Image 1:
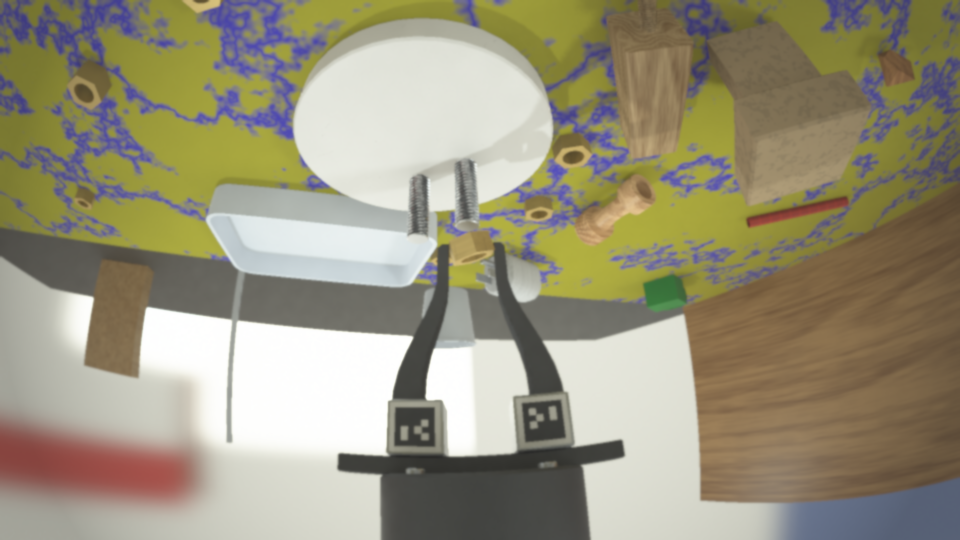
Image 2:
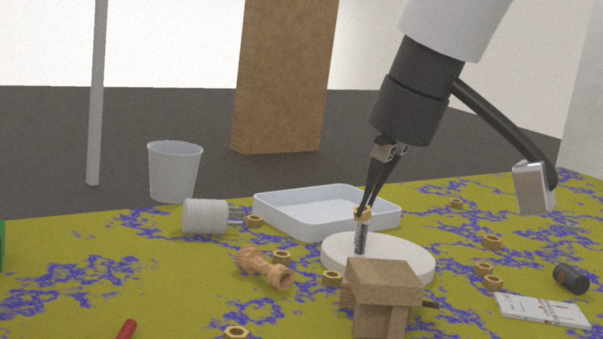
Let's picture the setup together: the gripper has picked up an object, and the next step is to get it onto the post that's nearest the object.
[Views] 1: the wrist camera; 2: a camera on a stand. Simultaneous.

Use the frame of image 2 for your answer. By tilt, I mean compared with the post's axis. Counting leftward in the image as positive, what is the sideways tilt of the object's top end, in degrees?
15°
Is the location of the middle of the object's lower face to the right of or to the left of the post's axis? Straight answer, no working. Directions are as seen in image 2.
left
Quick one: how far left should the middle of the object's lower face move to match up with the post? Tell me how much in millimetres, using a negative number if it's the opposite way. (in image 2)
-2
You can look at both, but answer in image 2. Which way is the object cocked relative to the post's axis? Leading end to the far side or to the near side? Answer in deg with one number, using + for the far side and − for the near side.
11
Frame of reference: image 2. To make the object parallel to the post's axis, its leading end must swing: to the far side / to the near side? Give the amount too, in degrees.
11° to the near side
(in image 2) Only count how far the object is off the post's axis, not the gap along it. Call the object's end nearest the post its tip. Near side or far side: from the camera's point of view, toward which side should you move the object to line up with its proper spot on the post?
Near side
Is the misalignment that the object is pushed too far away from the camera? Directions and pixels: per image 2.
Yes
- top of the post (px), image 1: [467, 226]
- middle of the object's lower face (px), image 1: [467, 238]
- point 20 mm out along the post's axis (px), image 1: [469, 273]
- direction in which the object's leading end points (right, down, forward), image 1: [-0.31, -0.94, 0.16]
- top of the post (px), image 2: [364, 222]
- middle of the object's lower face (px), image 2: [362, 217]
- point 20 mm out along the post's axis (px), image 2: [367, 201]
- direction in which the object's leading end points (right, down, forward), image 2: [0.16, 0.90, 0.40]
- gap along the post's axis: 4 mm
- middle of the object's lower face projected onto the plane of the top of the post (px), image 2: [362, 221]
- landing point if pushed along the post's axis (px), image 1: [467, 228]
